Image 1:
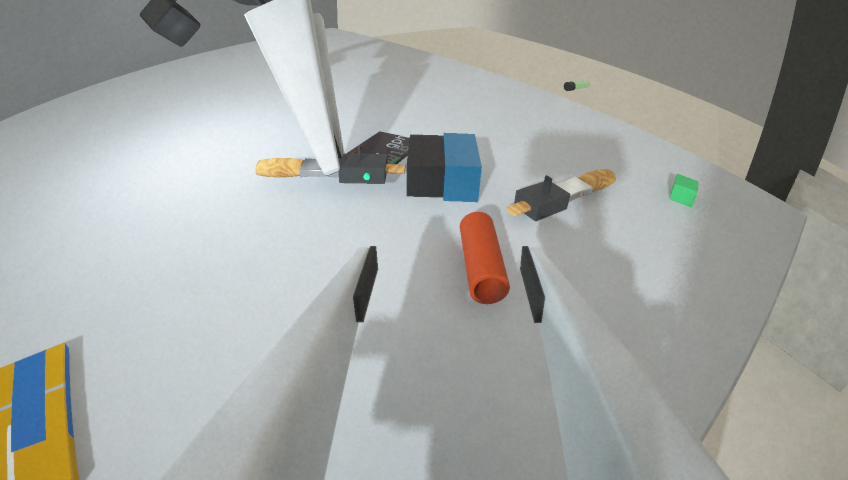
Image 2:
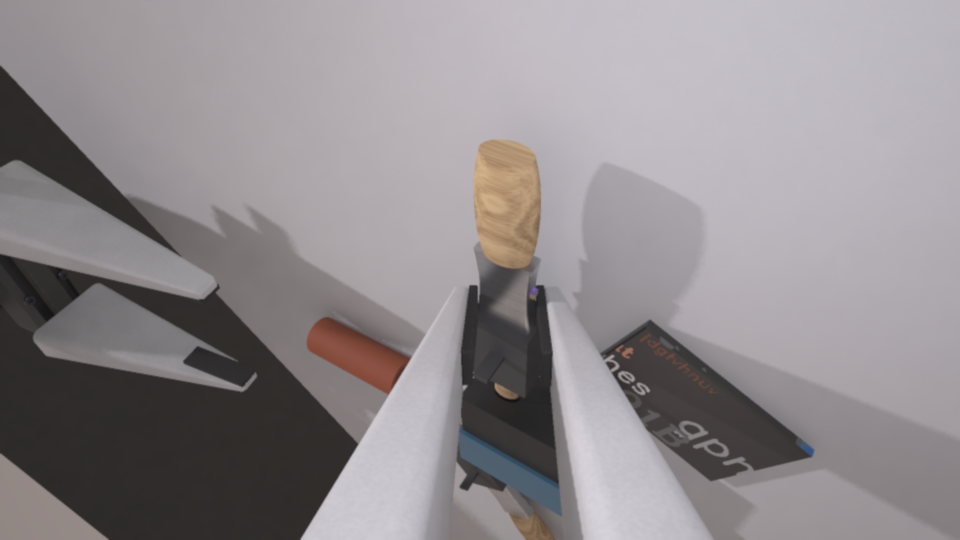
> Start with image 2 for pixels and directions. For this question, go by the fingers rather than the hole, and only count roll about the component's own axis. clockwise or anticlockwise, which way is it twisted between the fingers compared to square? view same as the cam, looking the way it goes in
clockwise
